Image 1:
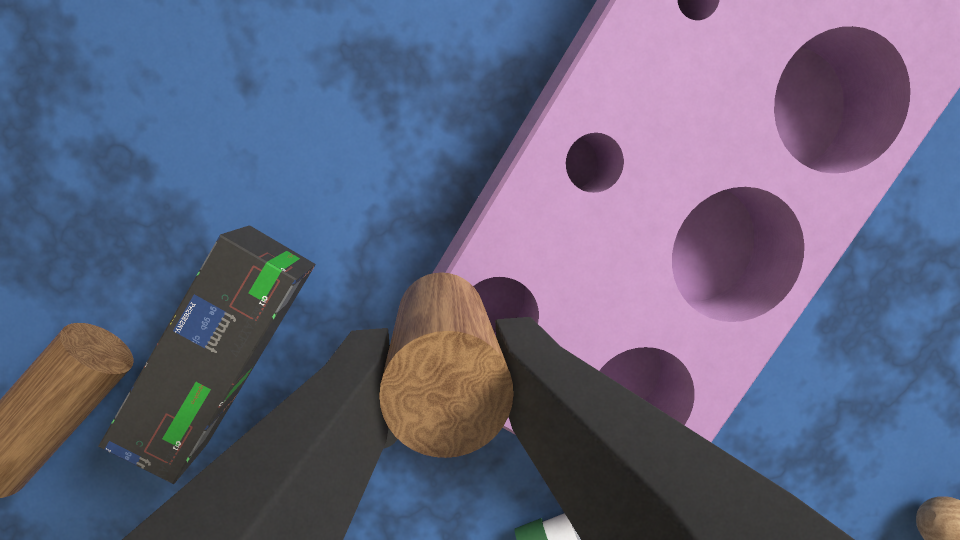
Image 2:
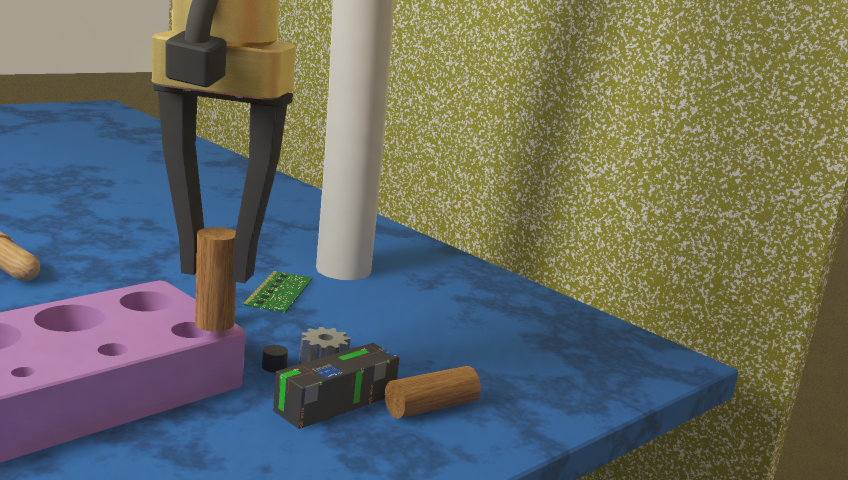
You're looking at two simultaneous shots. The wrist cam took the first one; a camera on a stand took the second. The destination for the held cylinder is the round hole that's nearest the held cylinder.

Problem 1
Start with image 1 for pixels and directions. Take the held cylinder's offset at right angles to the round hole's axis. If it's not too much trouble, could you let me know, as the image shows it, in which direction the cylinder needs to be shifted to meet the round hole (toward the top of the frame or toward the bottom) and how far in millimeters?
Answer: Toward the bottom of the frame, 3.9 mm
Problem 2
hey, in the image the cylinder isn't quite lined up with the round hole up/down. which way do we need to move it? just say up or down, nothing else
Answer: down
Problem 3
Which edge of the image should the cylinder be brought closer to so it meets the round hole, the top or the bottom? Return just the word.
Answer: bottom
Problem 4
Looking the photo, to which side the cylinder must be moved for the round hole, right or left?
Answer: Right
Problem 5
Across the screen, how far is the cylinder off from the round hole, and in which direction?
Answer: 19.1 mm to the left
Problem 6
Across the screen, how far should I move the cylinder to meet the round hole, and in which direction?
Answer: 19.1 mm to the right
